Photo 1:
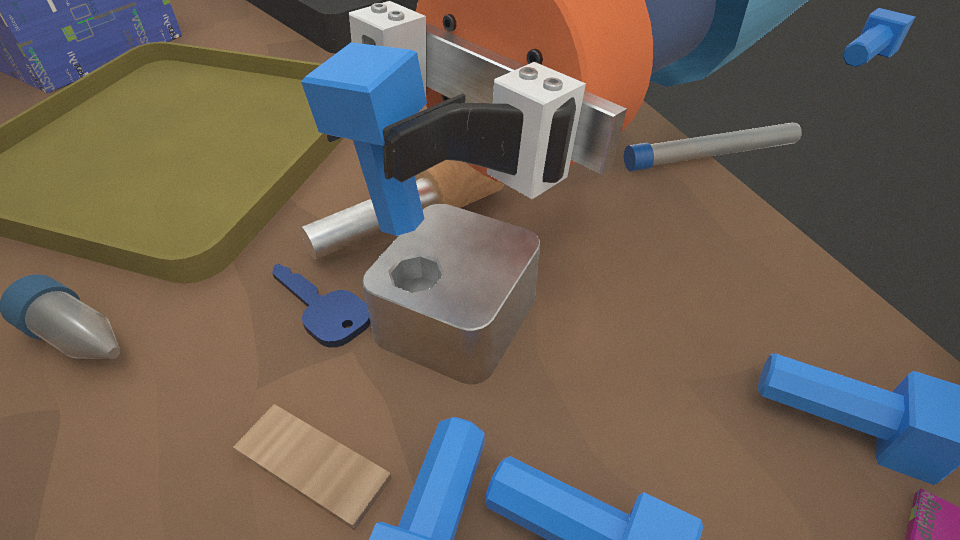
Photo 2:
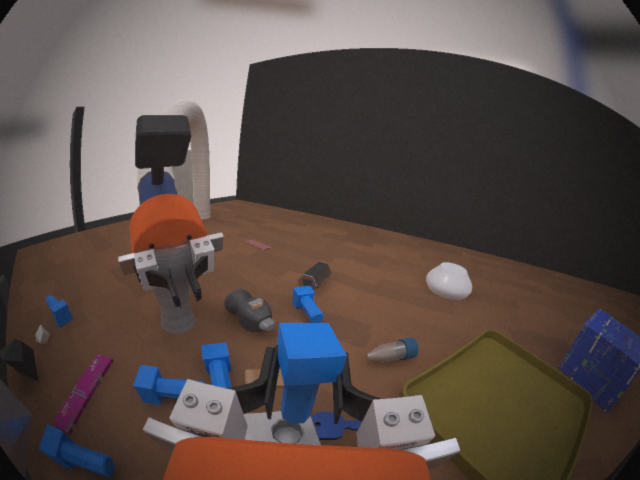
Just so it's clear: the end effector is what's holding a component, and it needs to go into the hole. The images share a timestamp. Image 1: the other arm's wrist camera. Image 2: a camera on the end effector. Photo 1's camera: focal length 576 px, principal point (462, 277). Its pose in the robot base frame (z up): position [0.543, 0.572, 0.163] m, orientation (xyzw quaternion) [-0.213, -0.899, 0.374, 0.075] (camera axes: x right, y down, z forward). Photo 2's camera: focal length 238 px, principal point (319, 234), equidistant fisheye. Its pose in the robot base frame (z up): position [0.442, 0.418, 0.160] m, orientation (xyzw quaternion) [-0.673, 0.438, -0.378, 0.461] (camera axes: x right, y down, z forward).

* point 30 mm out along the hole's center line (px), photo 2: (288, 404)
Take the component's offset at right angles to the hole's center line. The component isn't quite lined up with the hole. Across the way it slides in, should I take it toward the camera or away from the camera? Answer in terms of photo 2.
toward
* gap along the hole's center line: 2.03 cm
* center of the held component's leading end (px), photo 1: (401, 221)
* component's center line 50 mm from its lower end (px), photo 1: (359, 67)
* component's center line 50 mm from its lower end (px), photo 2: (311, 339)
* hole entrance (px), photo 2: (287, 430)
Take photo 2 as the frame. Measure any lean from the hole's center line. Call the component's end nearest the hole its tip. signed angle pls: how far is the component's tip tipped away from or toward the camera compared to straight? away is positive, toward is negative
-5°
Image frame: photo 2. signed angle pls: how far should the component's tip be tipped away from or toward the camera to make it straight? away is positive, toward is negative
+5°
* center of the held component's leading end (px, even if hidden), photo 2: (295, 413)
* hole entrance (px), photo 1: (416, 272)
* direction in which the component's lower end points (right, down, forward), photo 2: [-0.18, 0.96, 0.21]
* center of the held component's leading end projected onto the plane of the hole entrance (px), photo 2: (293, 430)
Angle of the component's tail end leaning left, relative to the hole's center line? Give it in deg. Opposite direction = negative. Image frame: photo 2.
-4
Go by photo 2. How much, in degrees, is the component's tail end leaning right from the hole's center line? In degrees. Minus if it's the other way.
4
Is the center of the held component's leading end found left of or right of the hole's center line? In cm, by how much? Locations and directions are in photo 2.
right, 0.33 cm
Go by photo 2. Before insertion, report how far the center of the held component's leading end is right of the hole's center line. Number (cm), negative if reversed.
0.33
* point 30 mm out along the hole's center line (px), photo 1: (407, 199)
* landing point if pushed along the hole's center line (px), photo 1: (407, 268)
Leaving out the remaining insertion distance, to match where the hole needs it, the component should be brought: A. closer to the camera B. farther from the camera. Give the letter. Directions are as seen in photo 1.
A
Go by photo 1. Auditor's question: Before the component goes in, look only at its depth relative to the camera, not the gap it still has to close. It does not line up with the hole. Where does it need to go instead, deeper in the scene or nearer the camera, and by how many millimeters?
Nearer the camera, 2.1 mm
